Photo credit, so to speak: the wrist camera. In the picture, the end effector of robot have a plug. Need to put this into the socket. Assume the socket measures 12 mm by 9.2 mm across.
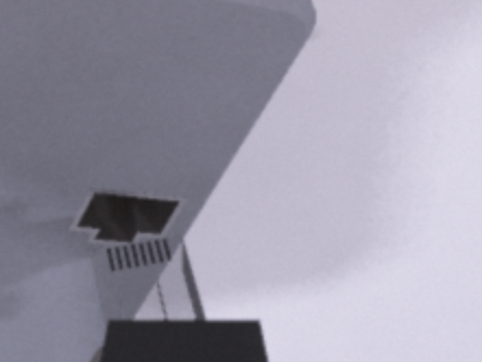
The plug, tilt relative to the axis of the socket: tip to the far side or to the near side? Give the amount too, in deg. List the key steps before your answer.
If it were straight, the plug would be seen about 56° from end-on
It's seen about 50° from end-on
Its tail end leans 56 - 50 = 6° to the near side, so its tip points to the far side
So: Far side, 6 degrees
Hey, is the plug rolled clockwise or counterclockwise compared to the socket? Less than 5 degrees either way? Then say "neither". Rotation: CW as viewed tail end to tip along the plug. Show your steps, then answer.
Across its tip, its midline runs from (90, 266) to (181, 251)
Matched to the socket, that would run from (93, 254) to (178, 263)
So it's rolled about 22° counterclockwise
So: Counterclockwise
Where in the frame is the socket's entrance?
(128, 213)
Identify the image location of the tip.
(136, 258)
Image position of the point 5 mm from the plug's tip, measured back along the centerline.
(143, 290)
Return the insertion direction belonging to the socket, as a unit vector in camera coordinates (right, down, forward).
[-0.20, -0.61, 0.77]
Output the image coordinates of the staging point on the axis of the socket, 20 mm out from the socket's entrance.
(155, 354)
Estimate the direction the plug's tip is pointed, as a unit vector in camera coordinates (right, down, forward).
[-0.22, -0.52, 0.83]
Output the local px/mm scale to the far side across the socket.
4.7
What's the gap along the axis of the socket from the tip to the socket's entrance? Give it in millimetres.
6.9 mm
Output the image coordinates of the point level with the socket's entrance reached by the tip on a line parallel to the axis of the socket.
(127, 213)
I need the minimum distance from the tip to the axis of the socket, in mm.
0.1 mm
